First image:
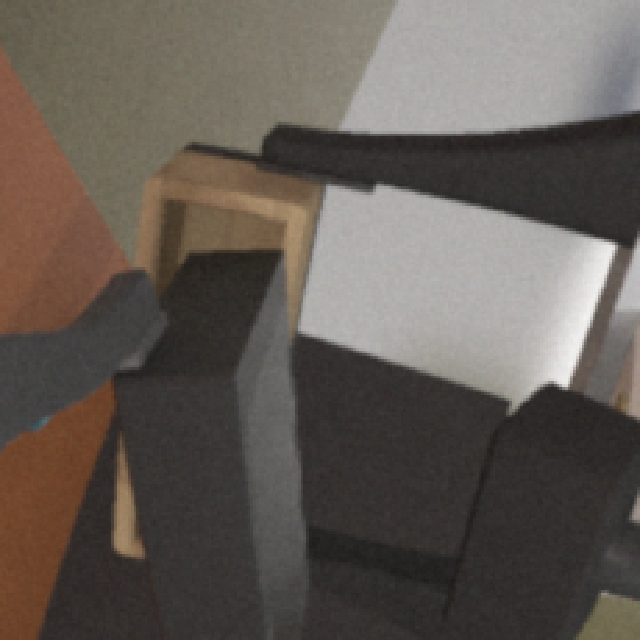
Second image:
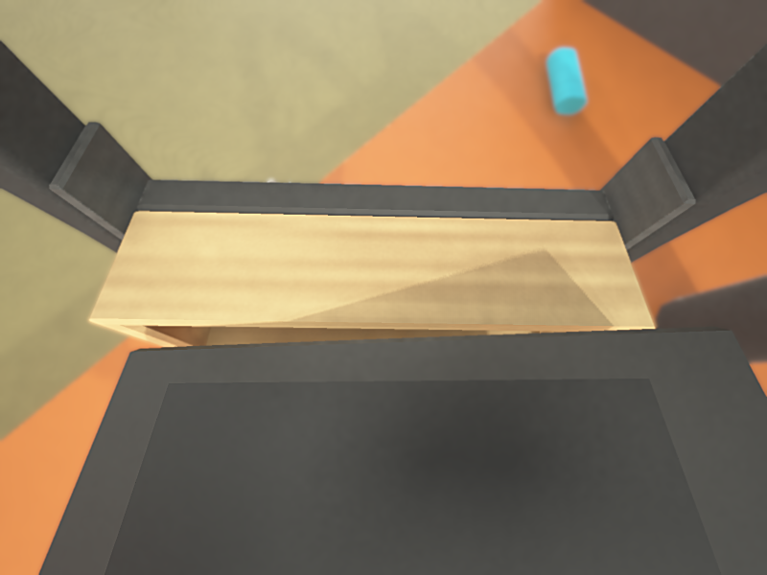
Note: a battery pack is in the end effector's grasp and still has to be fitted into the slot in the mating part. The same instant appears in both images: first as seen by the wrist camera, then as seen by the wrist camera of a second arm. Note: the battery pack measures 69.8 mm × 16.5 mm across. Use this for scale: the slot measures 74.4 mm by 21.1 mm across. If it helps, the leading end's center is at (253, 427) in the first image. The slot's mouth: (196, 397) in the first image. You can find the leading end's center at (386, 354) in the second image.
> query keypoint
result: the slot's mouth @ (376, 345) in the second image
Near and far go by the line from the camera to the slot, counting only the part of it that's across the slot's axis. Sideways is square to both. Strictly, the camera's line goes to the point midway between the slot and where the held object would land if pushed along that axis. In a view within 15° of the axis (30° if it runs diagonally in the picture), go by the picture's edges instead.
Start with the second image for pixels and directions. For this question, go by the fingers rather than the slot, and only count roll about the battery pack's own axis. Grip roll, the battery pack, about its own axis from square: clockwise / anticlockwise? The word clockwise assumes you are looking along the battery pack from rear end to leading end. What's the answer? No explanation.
clockwise

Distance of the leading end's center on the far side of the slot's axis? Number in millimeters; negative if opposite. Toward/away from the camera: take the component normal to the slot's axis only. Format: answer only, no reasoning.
-12

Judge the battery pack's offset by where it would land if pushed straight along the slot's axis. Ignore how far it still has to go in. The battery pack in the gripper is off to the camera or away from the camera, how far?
To the camera, 12 mm.

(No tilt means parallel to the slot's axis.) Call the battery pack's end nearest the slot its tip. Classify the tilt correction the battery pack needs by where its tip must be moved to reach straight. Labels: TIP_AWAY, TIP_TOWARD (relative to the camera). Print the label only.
TIP_TOWARD

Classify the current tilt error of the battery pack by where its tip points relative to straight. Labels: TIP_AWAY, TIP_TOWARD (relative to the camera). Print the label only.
TIP_AWAY

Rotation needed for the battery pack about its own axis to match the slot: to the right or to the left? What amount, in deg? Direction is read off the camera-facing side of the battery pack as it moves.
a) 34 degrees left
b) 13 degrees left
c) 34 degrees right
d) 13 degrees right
d

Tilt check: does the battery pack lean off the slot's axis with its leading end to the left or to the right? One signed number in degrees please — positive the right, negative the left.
1

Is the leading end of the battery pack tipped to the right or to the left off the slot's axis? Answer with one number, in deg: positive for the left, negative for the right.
-1

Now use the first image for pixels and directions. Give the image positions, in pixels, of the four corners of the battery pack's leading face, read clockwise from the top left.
(193, 254), (281, 251), (306, 575), (233, 575)

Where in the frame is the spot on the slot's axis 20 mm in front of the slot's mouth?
(167, 452)

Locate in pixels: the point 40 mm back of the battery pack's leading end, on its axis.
(215, 557)

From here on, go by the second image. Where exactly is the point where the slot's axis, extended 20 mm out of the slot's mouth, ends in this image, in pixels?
(374, 471)

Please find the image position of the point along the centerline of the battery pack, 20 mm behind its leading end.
(383, 532)

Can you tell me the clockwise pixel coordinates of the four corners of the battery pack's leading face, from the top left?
(140, 347), (714, 326), (632, 361), (214, 369)

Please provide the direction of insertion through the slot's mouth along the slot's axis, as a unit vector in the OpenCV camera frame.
[0.01, -0.91, 0.41]

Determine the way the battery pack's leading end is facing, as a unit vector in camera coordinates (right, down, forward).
[0.02, -0.89, 0.45]

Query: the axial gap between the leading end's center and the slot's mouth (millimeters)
4 mm

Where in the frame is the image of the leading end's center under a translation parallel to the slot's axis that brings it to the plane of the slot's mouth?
(386, 327)

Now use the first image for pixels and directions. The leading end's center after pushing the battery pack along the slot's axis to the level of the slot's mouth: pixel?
(257, 417)
